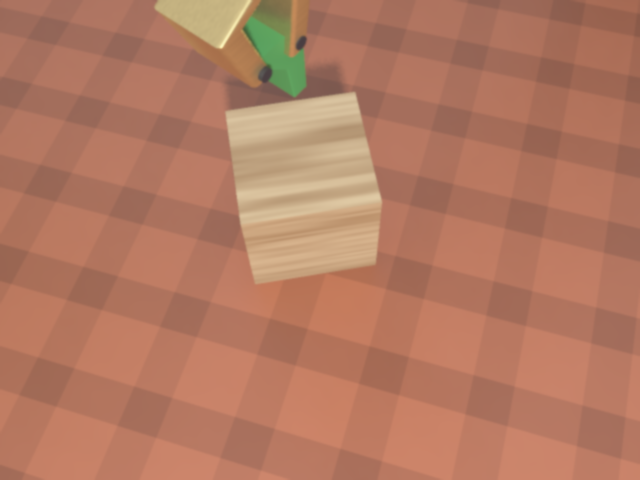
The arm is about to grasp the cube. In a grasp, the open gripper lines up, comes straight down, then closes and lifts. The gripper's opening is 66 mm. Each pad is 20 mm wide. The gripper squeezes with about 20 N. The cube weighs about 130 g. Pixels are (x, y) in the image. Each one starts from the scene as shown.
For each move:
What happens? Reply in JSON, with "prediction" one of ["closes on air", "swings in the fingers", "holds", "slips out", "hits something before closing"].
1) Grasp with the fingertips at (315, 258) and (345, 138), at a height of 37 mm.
{"prediction": "hits something before closing"}
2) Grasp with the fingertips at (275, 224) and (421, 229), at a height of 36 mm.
{"prediction": "hits something before closing"}
